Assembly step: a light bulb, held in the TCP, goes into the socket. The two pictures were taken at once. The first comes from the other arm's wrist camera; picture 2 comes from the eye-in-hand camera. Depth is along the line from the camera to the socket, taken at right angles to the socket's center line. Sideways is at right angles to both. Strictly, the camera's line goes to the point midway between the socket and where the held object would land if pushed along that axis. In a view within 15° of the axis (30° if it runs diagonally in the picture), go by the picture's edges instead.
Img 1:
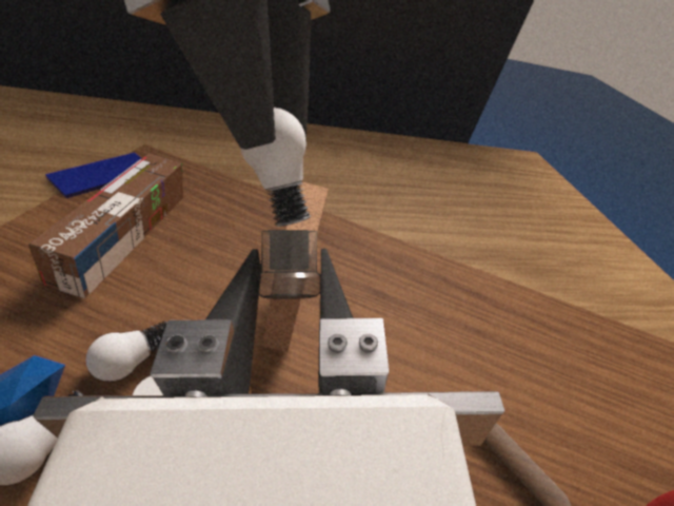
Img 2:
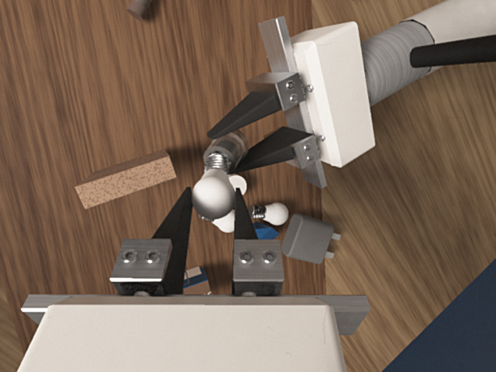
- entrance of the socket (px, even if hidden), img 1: (289, 231)
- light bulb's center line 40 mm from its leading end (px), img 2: (212, 213)
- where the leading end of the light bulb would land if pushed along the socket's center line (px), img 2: (219, 159)
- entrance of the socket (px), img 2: (219, 161)
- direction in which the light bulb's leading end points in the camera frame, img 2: [-0.01, -0.69, 0.72]
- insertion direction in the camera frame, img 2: [0.28, -0.57, 0.77]
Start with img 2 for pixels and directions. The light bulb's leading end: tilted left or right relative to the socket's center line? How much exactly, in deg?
left, 18 deg
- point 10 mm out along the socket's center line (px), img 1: (289, 204)
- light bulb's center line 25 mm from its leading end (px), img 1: (275, 153)
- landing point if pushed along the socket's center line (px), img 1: (293, 231)
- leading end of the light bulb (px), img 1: (293, 221)
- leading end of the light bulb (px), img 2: (217, 162)
